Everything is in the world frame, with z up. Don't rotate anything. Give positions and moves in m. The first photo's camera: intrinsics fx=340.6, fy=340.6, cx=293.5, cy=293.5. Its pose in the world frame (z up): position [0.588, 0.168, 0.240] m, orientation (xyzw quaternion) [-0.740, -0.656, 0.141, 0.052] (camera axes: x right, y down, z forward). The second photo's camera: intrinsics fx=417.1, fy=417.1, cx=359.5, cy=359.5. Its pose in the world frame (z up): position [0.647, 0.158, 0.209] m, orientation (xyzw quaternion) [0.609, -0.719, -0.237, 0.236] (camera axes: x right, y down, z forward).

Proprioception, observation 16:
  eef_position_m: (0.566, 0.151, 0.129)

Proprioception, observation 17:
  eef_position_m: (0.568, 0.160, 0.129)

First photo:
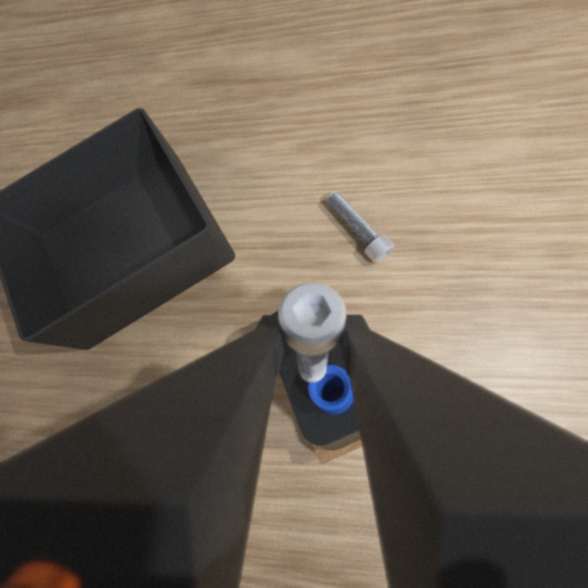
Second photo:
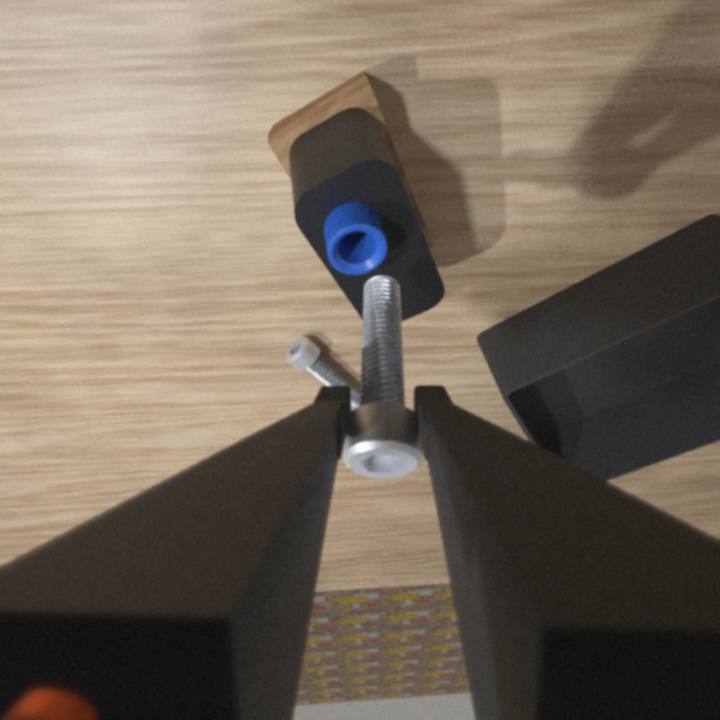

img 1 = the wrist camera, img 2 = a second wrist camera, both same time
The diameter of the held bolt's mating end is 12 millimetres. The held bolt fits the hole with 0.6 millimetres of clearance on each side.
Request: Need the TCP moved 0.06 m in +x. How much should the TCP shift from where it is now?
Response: (0.060, 0.000, 0.000)
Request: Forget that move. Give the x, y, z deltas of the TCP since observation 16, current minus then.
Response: (0.002, 0.009, 0.000)
